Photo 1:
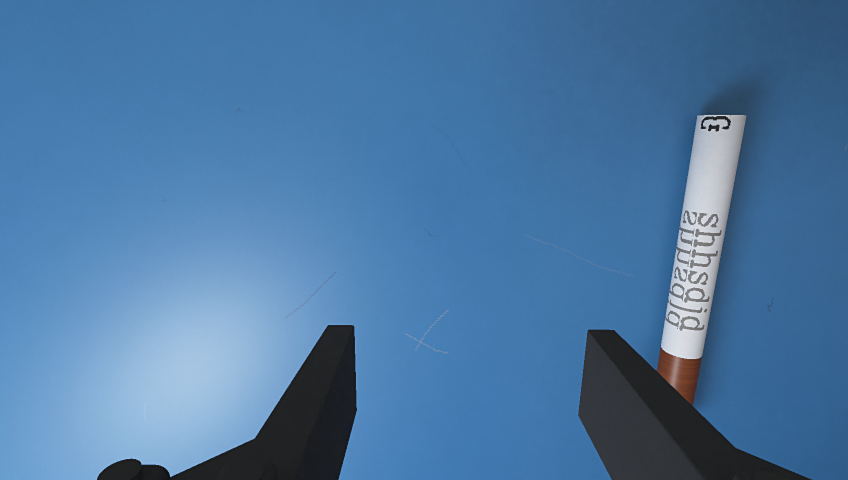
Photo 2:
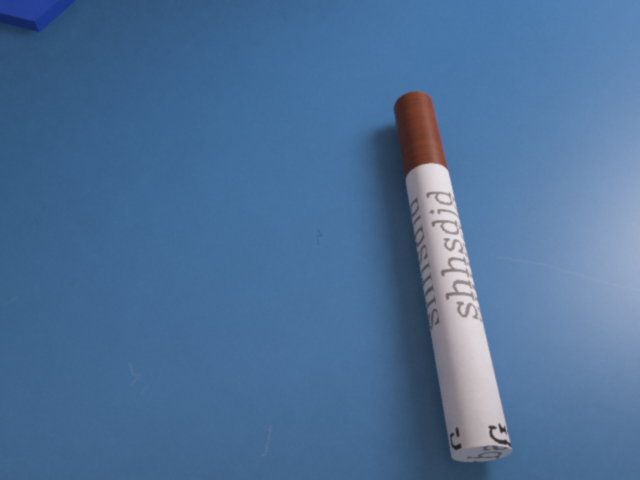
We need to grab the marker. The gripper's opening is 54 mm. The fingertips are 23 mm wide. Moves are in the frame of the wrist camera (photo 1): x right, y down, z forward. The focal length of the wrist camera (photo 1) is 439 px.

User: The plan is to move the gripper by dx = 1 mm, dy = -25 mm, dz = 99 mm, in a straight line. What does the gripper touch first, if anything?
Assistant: The table

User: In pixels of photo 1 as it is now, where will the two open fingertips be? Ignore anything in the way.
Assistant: (392, 253) and (508, 255)

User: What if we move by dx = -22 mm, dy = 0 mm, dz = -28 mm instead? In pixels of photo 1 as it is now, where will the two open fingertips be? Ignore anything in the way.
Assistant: (202, 418) and (513, 424)

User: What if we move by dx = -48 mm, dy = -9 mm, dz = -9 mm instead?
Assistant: (130, 338) and (378, 343)
